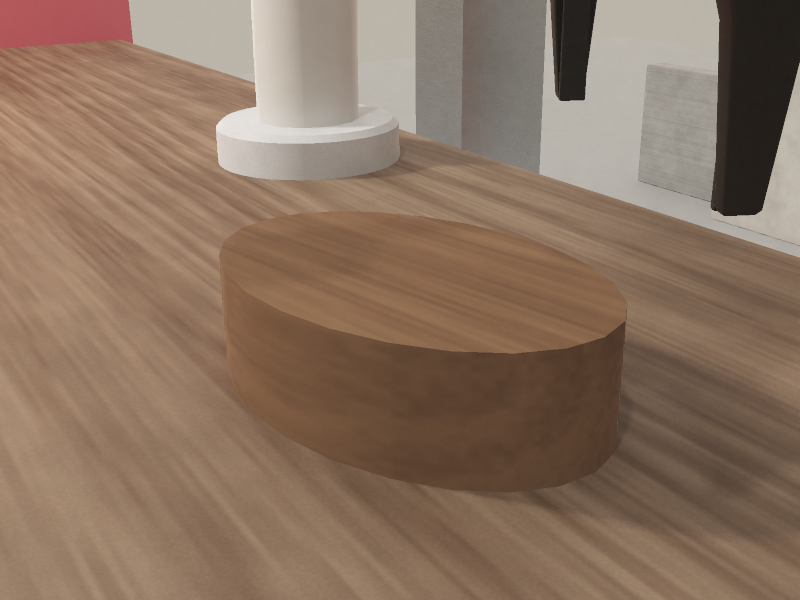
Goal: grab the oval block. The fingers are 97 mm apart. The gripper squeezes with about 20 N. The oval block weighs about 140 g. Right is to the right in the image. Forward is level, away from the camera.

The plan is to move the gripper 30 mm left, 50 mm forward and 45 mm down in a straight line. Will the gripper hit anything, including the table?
Yes
